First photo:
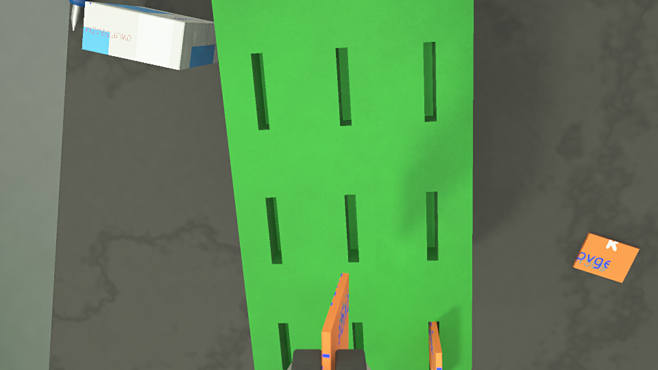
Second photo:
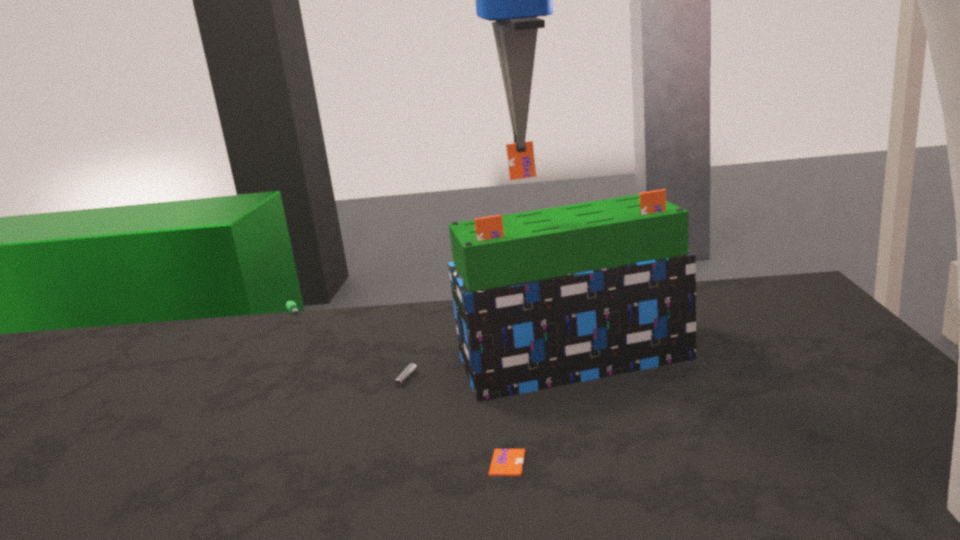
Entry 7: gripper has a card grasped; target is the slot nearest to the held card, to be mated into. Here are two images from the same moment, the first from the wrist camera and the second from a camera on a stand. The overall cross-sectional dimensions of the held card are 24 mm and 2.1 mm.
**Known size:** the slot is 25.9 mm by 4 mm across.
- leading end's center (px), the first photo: [345, 310]
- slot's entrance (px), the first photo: [351, 229]
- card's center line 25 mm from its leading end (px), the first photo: [331, 360]
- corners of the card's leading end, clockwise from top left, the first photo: [341, 272], [349, 273], [348, 347], [341, 346]
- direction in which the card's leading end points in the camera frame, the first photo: [0.17, -0.27, 0.95]
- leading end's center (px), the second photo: [523, 178]
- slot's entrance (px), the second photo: [537, 221]
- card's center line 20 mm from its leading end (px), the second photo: [520, 156]
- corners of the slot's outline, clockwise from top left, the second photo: [523, 223], [550, 219], [551, 220], [524, 224]
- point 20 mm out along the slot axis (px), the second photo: [535, 200]
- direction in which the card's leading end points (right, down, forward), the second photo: [0.12, 0.96, 0.26]
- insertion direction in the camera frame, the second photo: [0.11, 0.94, 0.33]
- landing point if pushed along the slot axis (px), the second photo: [527, 223]
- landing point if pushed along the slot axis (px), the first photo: [352, 253]
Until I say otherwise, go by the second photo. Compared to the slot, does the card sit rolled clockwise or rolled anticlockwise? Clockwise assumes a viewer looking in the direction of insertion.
clockwise
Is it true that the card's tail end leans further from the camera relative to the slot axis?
yes
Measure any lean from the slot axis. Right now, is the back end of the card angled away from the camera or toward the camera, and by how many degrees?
Away from the camera, 4 degrees
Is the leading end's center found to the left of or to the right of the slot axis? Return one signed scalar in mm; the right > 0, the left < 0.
-9.3
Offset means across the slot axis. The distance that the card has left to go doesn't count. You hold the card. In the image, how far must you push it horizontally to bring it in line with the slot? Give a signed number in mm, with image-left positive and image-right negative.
-9.3 mm
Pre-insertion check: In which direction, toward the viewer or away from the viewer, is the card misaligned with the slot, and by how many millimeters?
Toward the viewer, 2.1 mm
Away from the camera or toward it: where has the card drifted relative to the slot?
Toward it
